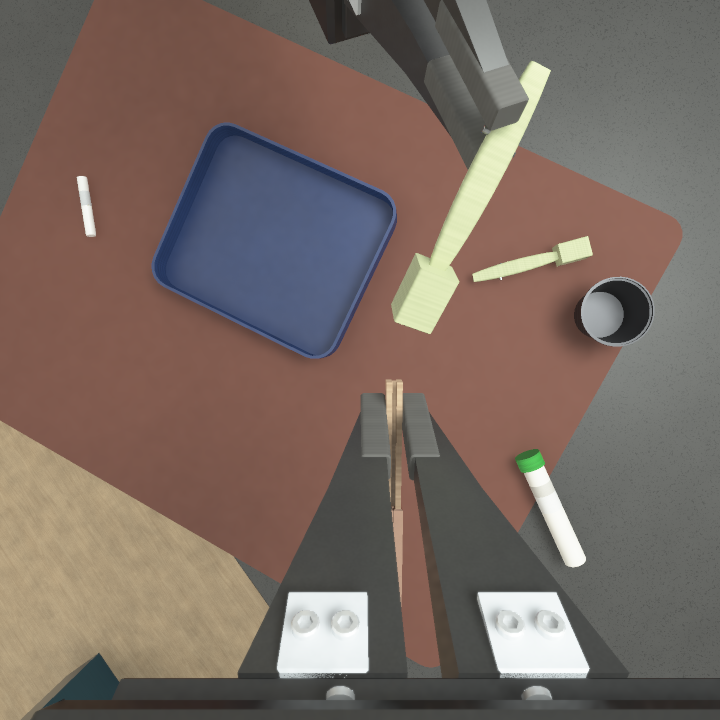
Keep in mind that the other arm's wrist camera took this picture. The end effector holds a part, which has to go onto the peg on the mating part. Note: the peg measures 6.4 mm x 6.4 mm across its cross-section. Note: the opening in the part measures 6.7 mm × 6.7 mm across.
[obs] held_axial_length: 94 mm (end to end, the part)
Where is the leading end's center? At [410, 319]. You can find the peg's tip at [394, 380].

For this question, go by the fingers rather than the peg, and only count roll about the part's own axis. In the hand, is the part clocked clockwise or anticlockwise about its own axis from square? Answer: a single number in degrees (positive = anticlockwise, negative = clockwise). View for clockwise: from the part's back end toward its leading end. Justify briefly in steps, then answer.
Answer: Across its leading end, its midline runs from [392, 312] to [428, 325]
Square in the fingers, that would run from [392, 309] to [428, 328]
So it's rolled about 20° anticlockwise
Final answer: 20
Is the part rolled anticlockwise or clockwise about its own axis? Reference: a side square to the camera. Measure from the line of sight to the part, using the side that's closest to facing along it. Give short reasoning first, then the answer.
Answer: Across its leading end, its midline runs from [392, 312] to [428, 325]
Square to the camera, that would run from [392, 310] to [428, 328]
So it's rolled about 18° anticlockwise
Final answer: anticlockwise
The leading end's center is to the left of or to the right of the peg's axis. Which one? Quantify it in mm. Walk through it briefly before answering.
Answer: Leading end at [410, 319], peg at [394, 380]
Gap along the axis ≈ 24.0 mm
Pushed straight on, it lands at [409, 376]
Its miss has a component of 15.1 px to the right
Scale that way ≈ 2.47 px/mm
Offset = 15.1 / 2.47 = 6.1 mm
Final answer: 6.1 mm right
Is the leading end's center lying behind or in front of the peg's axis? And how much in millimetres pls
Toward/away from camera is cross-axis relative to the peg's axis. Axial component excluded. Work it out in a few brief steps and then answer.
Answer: Leading end at [410, 319], peg at [394, 380]
Gap along the axis ≈ 24.0 mm
Pushed straight on, it lands at [409, 376]
Its miss has a component of 4.4 px away from the viewer
Scale that way ≈ 0.5 px/mm
Offset = 4.4 / 0.5 = 8.8 mm
Final answer: 8.8 mm behind
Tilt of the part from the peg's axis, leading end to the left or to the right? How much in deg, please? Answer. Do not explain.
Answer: 24 degrees left
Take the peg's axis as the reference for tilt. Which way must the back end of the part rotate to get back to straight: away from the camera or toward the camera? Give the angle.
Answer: Away from the camera, 21°
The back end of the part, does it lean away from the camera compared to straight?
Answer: No
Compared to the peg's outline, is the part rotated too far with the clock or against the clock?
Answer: against
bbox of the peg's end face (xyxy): [385, 379, 402, 382]
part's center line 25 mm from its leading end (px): [438, 264]
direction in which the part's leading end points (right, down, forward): [-0.37, 0.78, 0.50]
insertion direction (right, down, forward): [0.00, 0.99, 0.17]
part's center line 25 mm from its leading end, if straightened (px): [411, 256]
